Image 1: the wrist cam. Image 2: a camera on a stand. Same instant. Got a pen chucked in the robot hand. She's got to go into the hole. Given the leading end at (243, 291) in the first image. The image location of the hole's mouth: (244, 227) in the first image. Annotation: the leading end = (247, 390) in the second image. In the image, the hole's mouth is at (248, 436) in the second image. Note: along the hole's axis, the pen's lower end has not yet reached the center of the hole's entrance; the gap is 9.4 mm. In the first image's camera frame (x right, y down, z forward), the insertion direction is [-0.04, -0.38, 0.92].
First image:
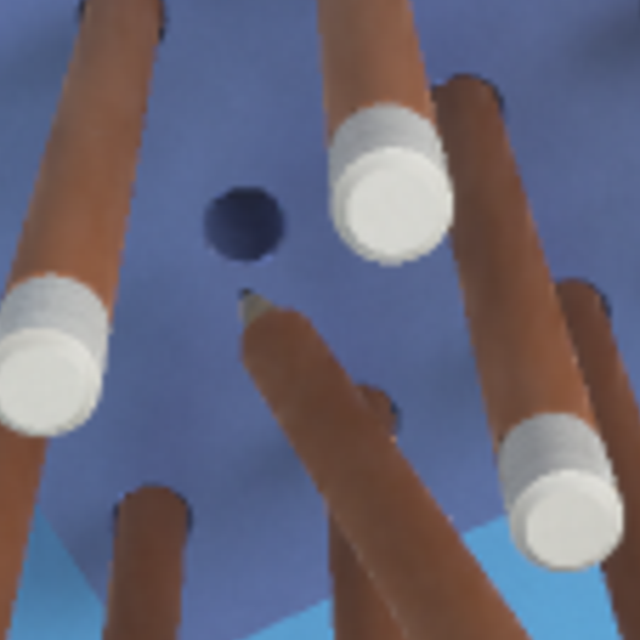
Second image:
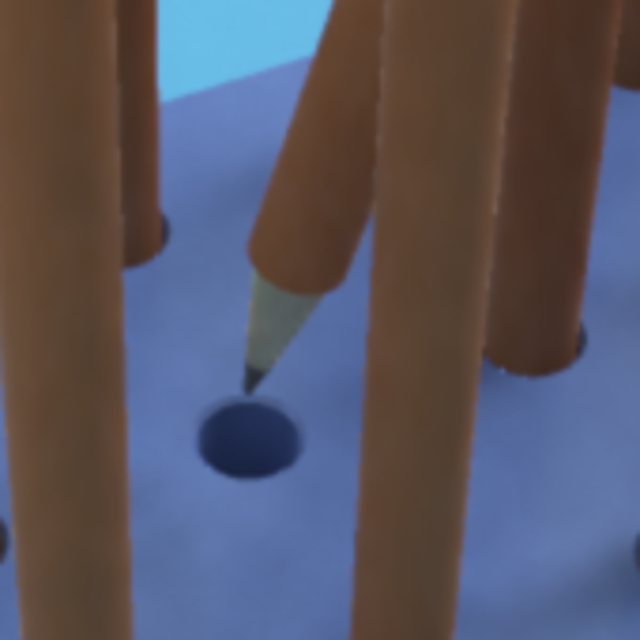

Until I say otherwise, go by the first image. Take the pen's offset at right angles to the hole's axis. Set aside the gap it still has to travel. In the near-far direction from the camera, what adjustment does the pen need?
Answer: Move it nearer the camera.
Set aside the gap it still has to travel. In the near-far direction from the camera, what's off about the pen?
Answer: It's too far from the camera.
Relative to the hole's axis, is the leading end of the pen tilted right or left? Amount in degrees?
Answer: Left, 14°
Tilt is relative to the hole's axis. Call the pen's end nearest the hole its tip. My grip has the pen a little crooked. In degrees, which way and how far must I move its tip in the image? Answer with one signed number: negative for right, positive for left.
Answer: -14°
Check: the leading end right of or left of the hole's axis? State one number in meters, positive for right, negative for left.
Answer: 0.0001
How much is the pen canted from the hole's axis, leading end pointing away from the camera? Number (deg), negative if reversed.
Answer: 1
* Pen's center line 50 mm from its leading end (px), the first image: (378, 499)
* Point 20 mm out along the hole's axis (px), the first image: (242, 298)
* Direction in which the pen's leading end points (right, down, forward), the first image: [-0.28, -0.36, 0.89]
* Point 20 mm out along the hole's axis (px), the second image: (251, 261)
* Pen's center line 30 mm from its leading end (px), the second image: (352, 110)
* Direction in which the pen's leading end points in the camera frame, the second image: [-0.24, 0.63, 0.74]
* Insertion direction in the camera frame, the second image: [-0.01, 0.65, 0.76]
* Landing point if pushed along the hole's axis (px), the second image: (246, 470)
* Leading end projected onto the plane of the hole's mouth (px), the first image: (244, 258)
